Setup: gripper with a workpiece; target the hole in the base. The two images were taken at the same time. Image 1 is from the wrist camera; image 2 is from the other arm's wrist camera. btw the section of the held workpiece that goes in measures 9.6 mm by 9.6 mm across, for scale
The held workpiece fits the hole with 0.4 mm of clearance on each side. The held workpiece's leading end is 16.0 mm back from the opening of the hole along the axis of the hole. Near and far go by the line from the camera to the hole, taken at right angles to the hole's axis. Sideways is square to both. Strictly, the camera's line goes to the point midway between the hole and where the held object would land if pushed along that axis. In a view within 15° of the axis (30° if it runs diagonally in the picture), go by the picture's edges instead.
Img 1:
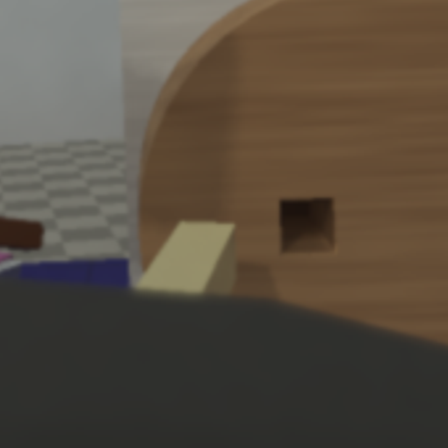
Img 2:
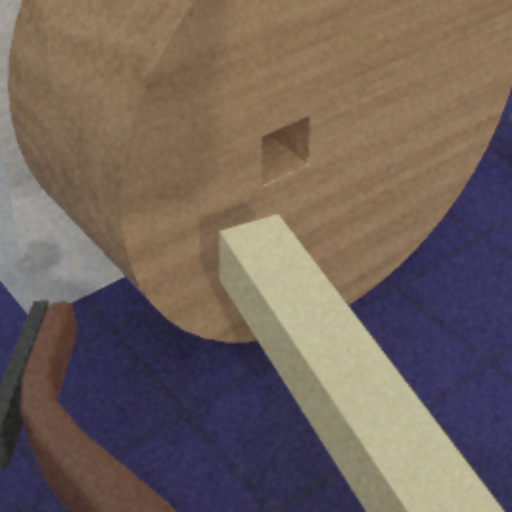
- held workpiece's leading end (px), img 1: (208, 249)
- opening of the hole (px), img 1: (307, 226)
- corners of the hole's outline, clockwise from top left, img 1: (279, 200), (333, 198), (336, 252), (282, 255)
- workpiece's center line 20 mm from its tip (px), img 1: (190, 283)
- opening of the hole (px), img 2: (286, 151)
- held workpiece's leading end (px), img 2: (247, 245)
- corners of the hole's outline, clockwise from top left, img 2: (262, 137), (309, 116), (308, 164), (262, 186)
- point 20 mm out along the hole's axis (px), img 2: (363, 209)
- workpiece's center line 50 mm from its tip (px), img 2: (429, 507)
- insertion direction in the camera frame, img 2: [-0.63, -0.44, 0.64]
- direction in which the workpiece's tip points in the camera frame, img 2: [-0.46, -0.50, 0.73]
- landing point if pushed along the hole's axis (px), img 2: (188, 193)
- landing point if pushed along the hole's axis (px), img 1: (203, 228)

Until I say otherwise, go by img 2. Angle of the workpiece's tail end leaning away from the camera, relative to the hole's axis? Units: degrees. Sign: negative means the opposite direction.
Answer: -7.1

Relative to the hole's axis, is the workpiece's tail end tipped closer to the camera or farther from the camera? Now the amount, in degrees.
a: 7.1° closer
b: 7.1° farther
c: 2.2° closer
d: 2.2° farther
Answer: a

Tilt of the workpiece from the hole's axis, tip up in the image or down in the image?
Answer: up

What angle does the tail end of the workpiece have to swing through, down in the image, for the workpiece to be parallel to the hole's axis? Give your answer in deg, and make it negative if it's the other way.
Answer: -9.6

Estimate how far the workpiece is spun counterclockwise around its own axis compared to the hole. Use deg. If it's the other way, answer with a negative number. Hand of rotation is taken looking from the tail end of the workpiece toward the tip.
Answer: -1.7

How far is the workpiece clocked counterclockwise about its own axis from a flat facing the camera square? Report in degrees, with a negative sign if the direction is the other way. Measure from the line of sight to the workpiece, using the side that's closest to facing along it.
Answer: -26.3

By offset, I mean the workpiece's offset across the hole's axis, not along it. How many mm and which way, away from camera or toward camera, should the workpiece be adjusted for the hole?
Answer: 13 mm away from the camera.
